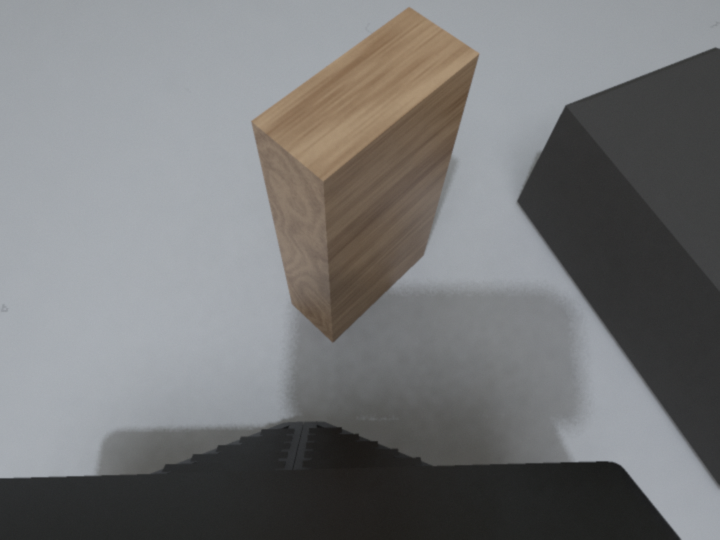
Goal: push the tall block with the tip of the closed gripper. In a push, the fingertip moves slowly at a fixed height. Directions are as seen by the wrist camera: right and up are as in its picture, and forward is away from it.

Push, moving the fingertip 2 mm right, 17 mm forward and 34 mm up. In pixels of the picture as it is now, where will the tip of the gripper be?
(316, 302)

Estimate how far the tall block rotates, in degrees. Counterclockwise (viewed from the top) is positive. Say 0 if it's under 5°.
-7

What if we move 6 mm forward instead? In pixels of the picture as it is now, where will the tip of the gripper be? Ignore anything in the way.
(306, 428)

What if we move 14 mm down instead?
(304, 489)

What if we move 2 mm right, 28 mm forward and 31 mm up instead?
(319, 308)
